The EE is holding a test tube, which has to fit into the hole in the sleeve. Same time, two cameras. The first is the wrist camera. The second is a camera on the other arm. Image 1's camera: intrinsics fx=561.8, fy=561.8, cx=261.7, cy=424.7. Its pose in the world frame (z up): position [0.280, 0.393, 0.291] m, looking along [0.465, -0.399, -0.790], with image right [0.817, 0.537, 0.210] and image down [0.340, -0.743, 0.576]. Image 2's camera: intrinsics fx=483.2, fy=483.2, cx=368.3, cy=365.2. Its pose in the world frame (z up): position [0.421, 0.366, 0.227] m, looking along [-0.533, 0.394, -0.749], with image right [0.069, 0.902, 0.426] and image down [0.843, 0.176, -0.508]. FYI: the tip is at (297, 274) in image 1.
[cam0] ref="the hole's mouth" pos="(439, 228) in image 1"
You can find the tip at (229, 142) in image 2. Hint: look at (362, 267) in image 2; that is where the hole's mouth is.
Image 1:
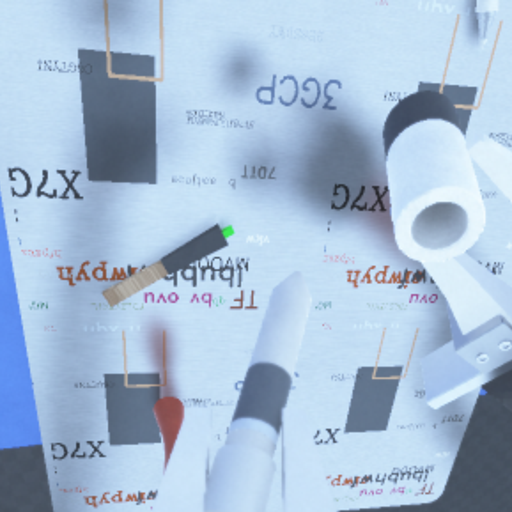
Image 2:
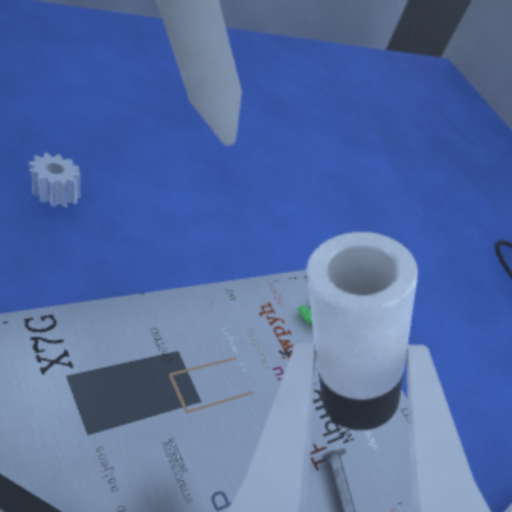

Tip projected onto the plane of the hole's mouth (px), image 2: (241, 193)
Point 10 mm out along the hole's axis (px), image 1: (445, 255)
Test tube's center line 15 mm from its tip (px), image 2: (202, 50)
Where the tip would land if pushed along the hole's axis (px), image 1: (298, 244)
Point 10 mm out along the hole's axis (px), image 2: (362, 222)
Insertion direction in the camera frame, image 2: [-0.02, 0.57, 0.82]
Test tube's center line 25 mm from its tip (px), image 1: (276, 353)

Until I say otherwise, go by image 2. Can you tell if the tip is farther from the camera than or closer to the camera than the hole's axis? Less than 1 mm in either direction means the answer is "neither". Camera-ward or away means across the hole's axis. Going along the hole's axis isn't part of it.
Farther

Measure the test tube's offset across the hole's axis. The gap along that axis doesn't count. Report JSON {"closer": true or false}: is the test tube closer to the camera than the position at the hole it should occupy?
{"closer": false}
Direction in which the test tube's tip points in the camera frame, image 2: [0.08, 0.66, 0.74]

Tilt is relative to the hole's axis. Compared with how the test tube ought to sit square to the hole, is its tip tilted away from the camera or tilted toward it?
Toward it

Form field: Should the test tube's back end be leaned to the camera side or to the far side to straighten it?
The back end should be leaned 8° to the camera side.

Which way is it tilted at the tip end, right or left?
right
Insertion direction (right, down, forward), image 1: [0.06, -0.81, 0.58]

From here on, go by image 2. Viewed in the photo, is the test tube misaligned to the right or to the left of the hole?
Left

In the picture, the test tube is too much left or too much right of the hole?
Too much left
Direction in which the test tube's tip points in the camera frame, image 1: [0.22, -0.80, 0.57]
